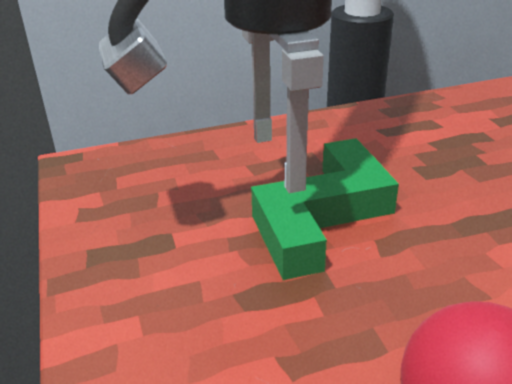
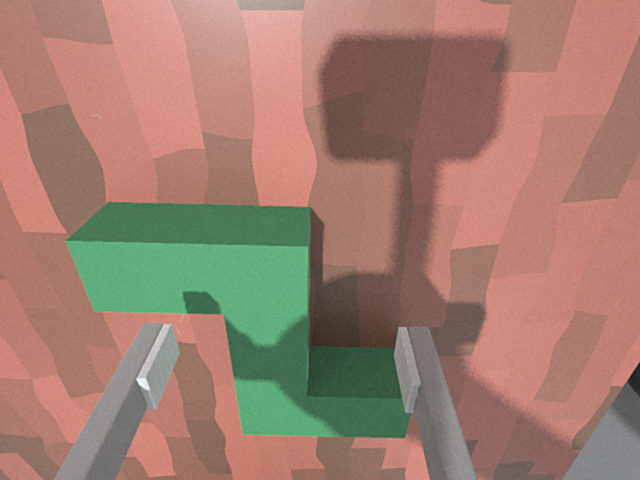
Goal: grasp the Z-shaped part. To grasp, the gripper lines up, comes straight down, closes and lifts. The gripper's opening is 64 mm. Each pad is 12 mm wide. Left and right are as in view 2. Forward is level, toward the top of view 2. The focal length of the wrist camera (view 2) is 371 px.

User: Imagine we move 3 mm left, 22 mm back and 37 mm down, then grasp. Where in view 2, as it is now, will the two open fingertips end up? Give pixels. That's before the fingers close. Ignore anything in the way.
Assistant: (210, 305) and (367, 307)

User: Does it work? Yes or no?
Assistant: Yes
